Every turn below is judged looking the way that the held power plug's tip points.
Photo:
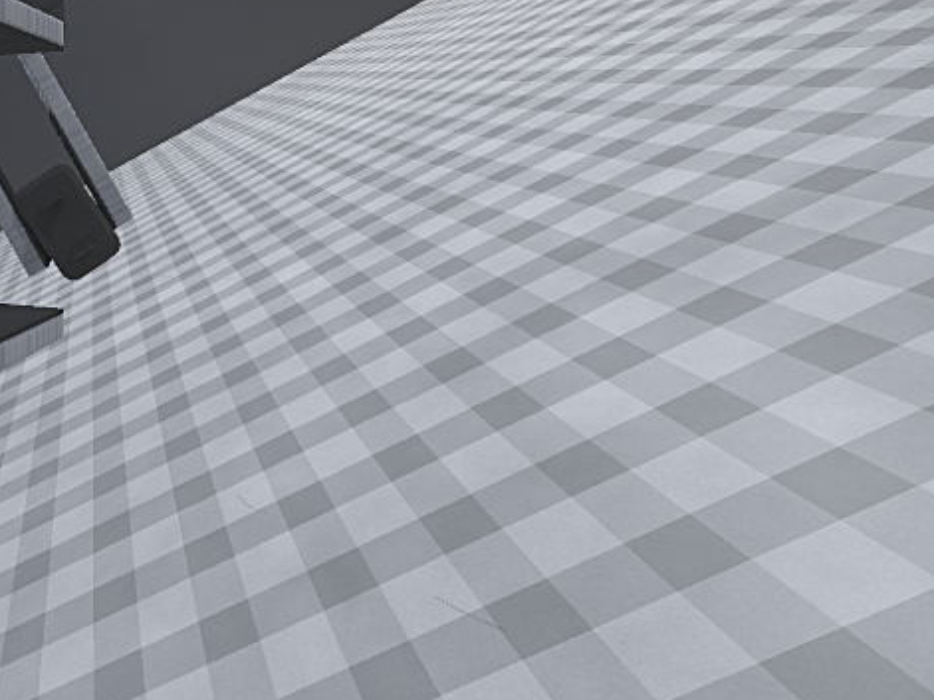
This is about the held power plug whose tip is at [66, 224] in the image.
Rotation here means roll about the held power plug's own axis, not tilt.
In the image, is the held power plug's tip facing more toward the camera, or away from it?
toward
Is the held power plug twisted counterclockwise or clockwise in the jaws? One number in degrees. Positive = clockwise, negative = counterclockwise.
5
